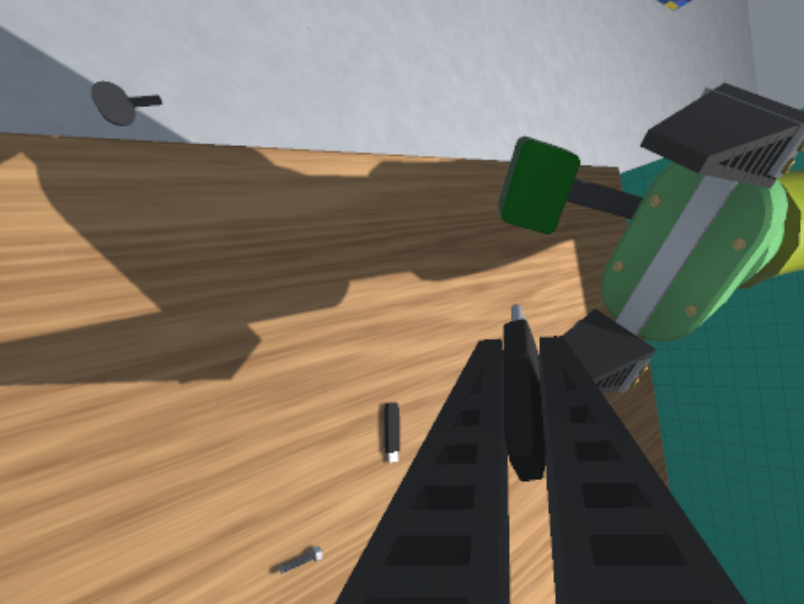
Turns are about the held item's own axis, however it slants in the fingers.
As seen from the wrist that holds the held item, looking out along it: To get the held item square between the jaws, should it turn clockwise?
Yes
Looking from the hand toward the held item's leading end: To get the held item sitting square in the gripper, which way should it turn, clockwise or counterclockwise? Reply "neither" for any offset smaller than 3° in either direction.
Clockwise
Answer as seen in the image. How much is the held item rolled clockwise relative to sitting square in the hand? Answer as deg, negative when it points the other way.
-14
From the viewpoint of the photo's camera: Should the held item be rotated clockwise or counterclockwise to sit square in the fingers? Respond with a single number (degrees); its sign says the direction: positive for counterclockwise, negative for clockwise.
-14
